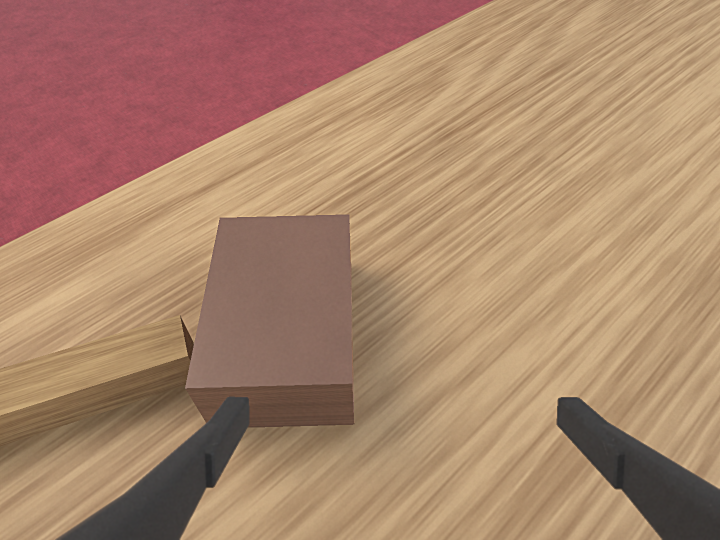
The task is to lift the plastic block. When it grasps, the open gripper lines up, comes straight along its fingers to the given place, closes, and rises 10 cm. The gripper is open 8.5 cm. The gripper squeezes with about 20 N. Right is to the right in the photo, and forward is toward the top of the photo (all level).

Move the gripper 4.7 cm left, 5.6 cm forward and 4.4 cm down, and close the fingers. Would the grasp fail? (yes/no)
no

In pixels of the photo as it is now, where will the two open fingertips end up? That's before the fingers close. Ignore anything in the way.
(174, 326) and (380, 326)
